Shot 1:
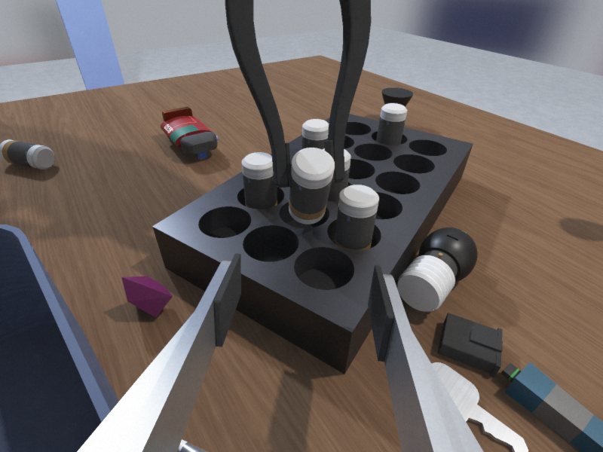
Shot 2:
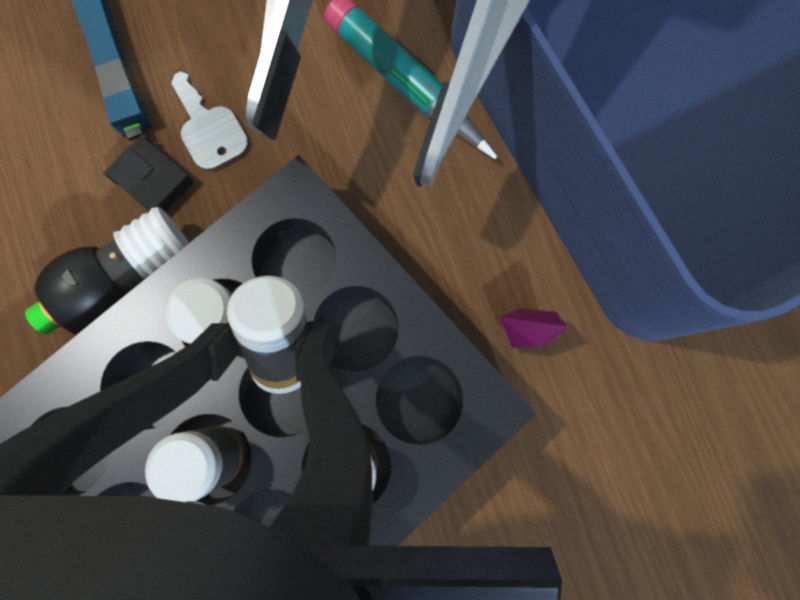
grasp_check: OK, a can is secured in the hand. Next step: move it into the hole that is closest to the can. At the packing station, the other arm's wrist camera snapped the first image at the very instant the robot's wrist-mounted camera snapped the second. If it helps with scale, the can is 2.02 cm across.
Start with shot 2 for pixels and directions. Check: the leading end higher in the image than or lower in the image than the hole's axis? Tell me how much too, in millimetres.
Higher, 8.3 mm

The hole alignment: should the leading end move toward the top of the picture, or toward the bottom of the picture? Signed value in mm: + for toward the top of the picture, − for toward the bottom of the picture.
-8.3

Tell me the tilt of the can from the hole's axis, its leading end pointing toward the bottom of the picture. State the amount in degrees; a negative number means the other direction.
+20

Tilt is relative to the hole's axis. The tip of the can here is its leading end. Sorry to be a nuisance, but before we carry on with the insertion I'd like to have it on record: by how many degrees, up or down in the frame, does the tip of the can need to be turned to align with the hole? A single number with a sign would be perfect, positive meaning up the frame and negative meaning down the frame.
+20°

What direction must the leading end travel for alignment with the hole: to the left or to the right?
Left

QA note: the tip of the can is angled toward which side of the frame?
Left
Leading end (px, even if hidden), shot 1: [306, 210]
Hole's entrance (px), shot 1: [304, 212]
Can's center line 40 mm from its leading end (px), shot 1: [313, 162]
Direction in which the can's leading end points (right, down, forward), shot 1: [-0.07, 0.52, 0.85]
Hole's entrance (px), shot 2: [282, 392]
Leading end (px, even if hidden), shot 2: [282, 366]
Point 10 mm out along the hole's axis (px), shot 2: [276, 392]
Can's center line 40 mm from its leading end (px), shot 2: [265, 306]
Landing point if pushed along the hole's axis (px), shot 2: [286, 367]
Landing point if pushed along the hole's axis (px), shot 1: [306, 221]
